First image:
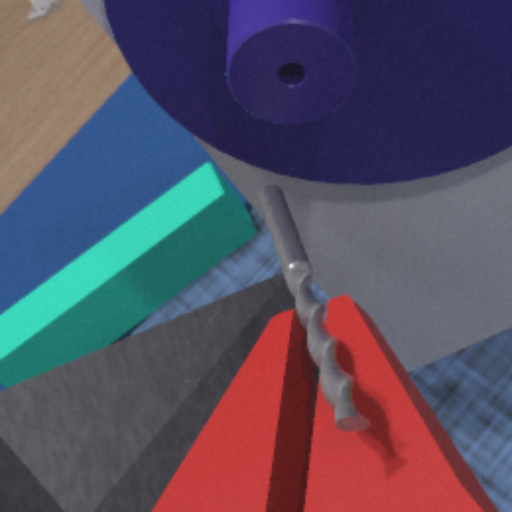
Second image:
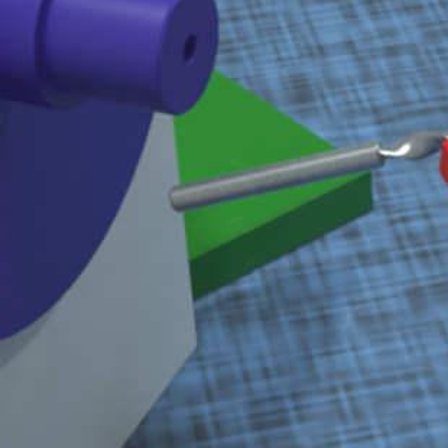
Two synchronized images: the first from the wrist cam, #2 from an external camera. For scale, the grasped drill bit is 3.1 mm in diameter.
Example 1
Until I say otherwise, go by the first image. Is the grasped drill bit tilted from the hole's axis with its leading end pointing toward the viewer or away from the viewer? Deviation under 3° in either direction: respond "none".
Away

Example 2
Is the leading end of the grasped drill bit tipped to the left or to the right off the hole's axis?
Left

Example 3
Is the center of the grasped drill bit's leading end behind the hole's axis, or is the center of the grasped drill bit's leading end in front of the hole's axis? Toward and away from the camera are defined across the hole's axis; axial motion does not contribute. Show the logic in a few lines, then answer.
The first image: leading end at [270, 195], hole at [292, 75]
The second image: leading end at [173, 200], hole at [190, 49]
Let g be the gap along the axis, d the offset away from the first image's camera, and s the offset to the right in the first image
s ≈ -2.8 mm
In the first image it looks 15.0 mm out along the axis: 0.6 g + 0.8 d + 0.01 s = 15.0
In the second image it looks 1.1 mm out along the axis: 0.91 g + 0.03 d + 0.42 s = 1.1
Solving: g = 1.9 mm, d = 17.3 mm
So: Behind

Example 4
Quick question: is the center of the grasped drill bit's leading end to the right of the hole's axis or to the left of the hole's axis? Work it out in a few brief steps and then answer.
Leading end at [270, 195], hole at [292, 75]
Gap along the axis ≈ 2.1 mm
Pushed straight in, it lands at [270, 184]
Its miss has a component of 22.5 px to the left
Scale that way ≈ 8.08 px/mm
Offset = 22.5 / 8.08 = 2.8 mm
So: Left

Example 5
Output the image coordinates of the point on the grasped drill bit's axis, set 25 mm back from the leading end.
[299, 274]

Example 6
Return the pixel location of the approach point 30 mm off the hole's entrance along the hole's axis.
[296, 255]

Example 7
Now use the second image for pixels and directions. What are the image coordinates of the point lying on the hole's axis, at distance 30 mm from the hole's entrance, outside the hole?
[432, 93]

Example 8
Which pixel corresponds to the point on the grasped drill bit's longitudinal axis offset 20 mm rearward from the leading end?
[338, 163]

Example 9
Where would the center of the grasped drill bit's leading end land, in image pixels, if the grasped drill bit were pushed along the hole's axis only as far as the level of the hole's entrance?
[157, 196]

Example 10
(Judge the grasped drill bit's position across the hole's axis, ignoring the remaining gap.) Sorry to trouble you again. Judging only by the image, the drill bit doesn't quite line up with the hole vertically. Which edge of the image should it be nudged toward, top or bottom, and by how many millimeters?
Top, 17.5 mm

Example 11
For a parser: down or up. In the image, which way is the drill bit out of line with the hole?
down
